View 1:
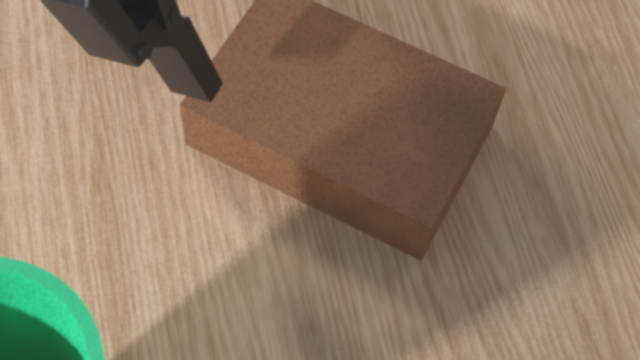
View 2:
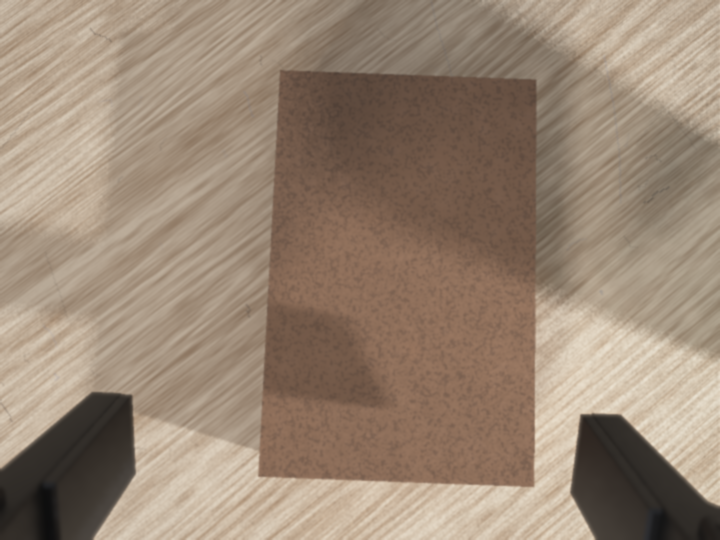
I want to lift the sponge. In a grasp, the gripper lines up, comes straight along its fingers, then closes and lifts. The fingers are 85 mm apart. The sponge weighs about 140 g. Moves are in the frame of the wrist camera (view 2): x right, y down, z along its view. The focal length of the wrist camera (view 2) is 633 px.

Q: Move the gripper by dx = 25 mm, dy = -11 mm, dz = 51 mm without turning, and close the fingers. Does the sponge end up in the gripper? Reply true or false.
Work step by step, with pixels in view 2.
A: Open fingertips: [291, 346] and [601, 359]
Their height above the table: 4 mm
Way in: a finger hits the sponge at [261, 419].
Answer: false
